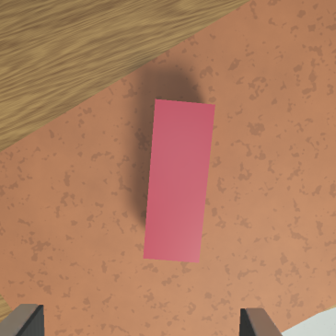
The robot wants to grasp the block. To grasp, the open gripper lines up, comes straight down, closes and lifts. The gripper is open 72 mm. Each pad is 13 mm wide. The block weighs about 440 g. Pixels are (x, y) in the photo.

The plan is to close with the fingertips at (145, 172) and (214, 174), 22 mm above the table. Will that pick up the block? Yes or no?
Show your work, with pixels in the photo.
Way in: clear.
The fingers overlap it by 40 mm from their tips.
Width at the pads: 53 mm
Once gripped, the pads press on it head-on.
Weight: about 440 g
Center of mass: (177, 178), 4 mm horizontally from the middle of where it's gripped
The pads can hold that.
Answer: Yes
